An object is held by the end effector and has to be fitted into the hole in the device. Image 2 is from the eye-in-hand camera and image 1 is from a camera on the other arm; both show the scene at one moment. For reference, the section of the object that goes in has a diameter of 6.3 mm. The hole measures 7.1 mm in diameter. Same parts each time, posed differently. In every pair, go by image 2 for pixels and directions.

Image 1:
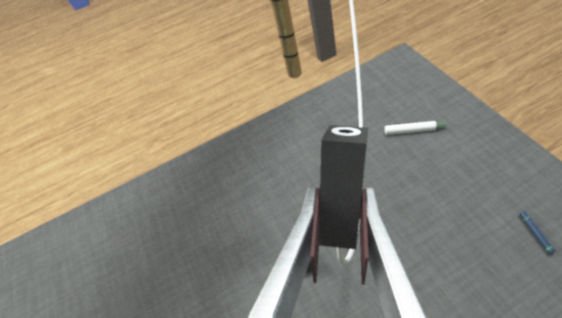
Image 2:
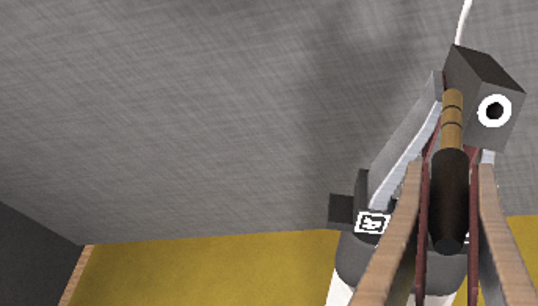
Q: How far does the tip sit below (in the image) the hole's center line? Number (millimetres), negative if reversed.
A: -14.7
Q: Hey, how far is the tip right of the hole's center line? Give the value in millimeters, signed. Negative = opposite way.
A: -20.5
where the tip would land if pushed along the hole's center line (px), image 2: (440, 75)

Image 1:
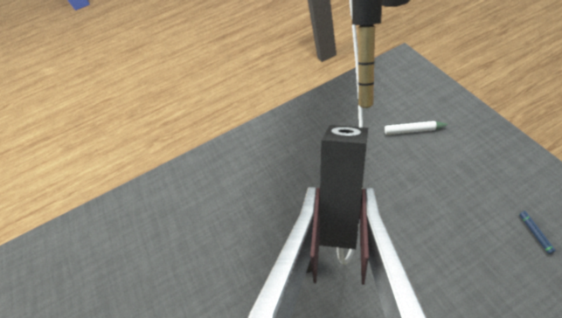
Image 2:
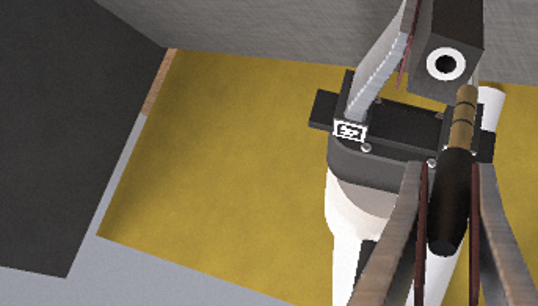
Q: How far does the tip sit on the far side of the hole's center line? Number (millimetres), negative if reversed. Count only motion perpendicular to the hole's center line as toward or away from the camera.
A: 1.9
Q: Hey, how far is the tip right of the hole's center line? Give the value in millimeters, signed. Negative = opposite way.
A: 7.4
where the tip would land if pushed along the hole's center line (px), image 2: (468, 69)

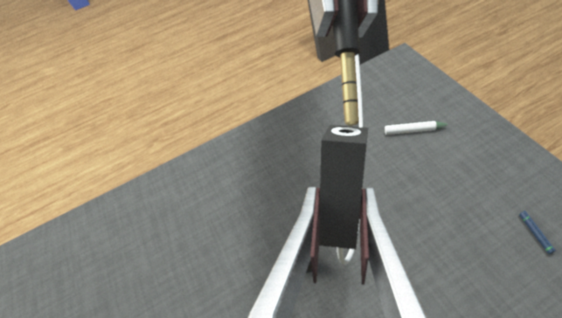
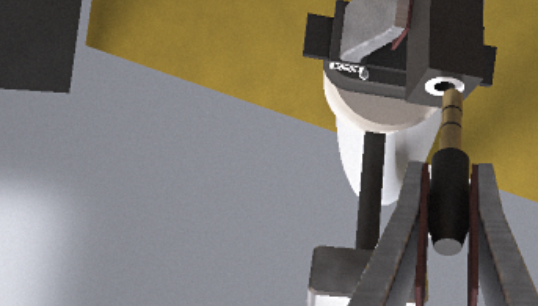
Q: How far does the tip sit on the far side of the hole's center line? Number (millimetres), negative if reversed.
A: 0.0
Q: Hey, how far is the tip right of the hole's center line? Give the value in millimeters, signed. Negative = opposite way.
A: 2.5
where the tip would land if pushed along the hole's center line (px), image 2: (452, 86)
